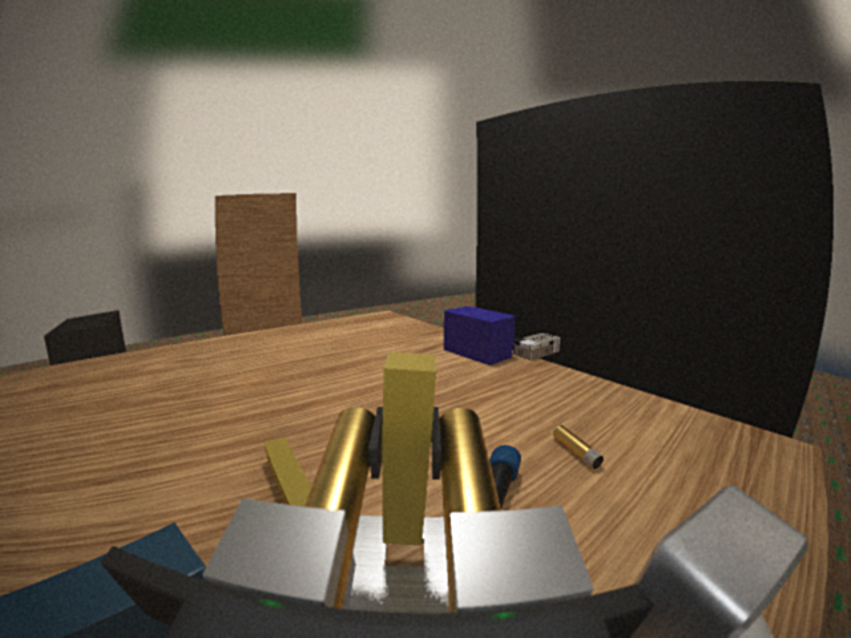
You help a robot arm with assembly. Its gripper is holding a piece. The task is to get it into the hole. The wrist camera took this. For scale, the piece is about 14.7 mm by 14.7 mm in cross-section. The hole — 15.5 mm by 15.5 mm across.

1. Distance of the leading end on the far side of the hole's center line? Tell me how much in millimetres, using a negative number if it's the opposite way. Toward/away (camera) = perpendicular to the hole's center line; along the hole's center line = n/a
3.8
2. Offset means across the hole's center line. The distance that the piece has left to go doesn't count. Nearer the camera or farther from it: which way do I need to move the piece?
Nearer the camera.
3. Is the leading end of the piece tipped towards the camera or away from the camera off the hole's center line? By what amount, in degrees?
0.3 deg towards
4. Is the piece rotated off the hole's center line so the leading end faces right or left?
Left
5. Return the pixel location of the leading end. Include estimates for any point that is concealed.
(403, 531)
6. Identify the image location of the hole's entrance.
(405, 551)
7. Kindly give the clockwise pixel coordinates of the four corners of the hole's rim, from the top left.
(387, 537), (425, 538), (424, 566), (383, 565)
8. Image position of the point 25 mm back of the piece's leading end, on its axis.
(405, 483)
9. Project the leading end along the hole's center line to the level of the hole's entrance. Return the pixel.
(403, 545)
